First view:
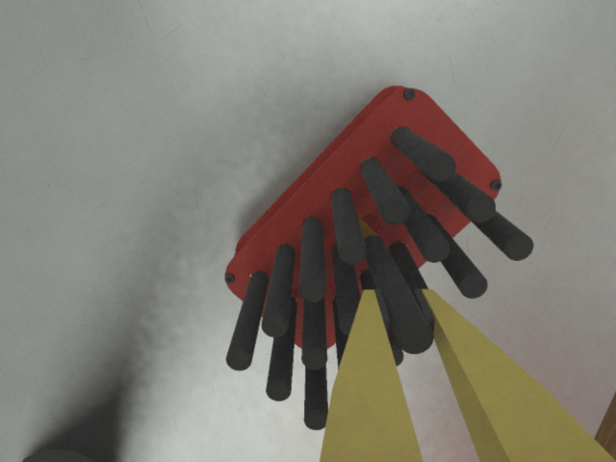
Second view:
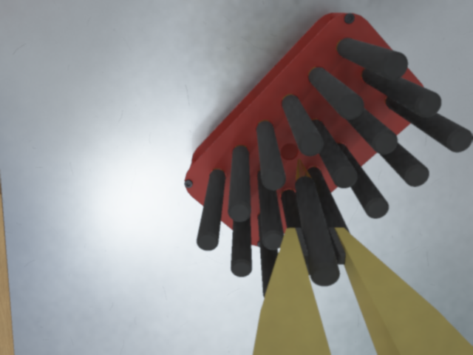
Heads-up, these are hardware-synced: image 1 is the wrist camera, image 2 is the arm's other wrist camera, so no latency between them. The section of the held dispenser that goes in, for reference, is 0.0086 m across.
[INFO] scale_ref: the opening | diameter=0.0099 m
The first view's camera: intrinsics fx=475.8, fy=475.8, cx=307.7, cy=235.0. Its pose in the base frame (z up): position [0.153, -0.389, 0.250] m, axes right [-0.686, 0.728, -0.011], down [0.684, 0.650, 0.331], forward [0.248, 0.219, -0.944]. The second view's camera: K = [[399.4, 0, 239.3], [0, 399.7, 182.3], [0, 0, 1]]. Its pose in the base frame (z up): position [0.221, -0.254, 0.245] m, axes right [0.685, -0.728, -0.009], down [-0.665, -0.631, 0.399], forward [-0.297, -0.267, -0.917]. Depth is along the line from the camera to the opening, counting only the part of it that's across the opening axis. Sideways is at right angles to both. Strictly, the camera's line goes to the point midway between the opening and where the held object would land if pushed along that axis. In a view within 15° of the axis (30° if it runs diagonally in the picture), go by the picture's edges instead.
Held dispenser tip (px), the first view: (360, 220)
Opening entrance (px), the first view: (369, 224)
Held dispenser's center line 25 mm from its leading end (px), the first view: (369, 238)
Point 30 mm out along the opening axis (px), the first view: (377, 246)
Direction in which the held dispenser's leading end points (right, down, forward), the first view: [-0.04, -0.33, 0.94]
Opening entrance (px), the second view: (289, 151)
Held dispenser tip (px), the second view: (299, 160)
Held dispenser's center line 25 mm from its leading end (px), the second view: (303, 178)
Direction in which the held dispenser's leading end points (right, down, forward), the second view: [0.06, -0.40, 0.92]
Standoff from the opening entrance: 5 mm
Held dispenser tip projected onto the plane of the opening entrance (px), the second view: (297, 157)
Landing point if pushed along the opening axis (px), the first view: (359, 217)
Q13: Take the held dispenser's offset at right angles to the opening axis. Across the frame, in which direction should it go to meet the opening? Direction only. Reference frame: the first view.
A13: right
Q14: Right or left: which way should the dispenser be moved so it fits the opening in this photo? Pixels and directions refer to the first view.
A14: right
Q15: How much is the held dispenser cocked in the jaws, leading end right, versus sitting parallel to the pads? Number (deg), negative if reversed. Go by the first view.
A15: -3
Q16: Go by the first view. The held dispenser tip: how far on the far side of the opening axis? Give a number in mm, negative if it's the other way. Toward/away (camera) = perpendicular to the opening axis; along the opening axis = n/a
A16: -5
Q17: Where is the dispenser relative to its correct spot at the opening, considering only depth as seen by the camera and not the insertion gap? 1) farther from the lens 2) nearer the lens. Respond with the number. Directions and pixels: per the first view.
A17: 2
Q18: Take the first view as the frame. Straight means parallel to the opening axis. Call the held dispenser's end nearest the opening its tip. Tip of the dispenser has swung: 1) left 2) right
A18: 1
